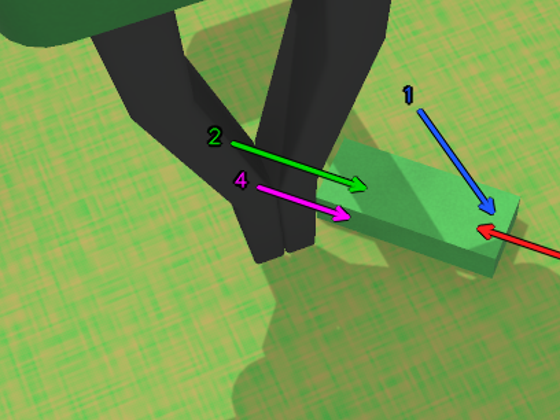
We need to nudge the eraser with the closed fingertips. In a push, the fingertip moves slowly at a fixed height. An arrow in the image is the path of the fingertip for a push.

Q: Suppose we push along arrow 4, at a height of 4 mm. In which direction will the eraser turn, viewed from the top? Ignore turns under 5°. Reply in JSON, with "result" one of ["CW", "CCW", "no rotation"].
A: {"result": "CCW"}
